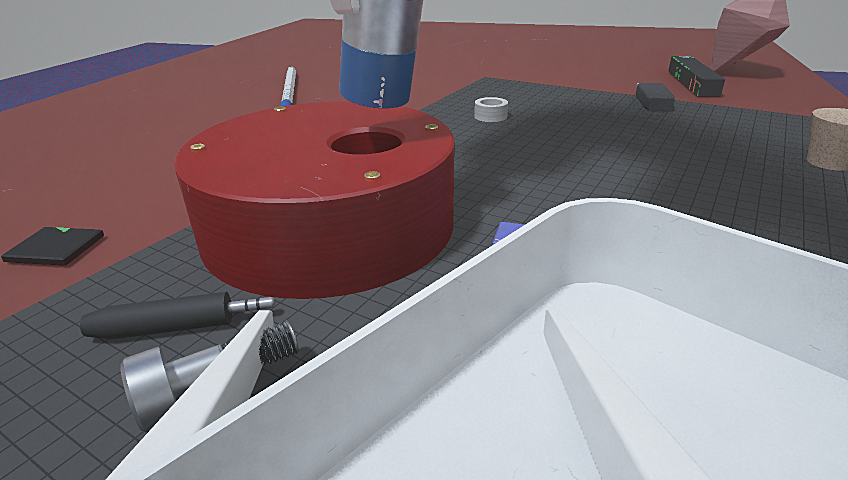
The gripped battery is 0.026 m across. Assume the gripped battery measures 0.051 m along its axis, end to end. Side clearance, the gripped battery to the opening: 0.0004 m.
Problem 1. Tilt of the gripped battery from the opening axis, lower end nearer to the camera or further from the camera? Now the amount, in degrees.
further, 6 degrees
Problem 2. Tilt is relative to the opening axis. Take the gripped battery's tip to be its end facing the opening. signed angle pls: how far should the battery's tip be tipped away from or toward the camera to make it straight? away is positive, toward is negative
-6°
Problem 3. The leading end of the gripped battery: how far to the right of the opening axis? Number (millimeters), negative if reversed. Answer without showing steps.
4.4
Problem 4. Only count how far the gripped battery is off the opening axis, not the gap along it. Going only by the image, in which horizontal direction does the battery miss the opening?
Rightward
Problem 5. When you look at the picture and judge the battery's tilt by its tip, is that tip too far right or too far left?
The tip is too far left.
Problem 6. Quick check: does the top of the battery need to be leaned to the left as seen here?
Yes.
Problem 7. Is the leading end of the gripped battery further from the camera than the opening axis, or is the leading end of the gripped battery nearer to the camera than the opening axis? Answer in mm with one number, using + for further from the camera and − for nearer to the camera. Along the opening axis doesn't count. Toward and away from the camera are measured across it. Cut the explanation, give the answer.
2.5
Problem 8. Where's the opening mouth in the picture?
(366, 139)
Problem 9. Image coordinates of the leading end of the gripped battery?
(374, 94)
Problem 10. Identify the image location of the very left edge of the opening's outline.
(330, 141)
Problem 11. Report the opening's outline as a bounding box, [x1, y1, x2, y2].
[330, 128, 401, 152]
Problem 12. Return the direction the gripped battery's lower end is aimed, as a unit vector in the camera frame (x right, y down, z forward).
[-0.15, 0.80, 0.59]
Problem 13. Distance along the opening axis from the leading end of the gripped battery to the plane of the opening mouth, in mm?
16.2 mm
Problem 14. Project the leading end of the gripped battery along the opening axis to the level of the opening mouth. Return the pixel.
(377, 136)
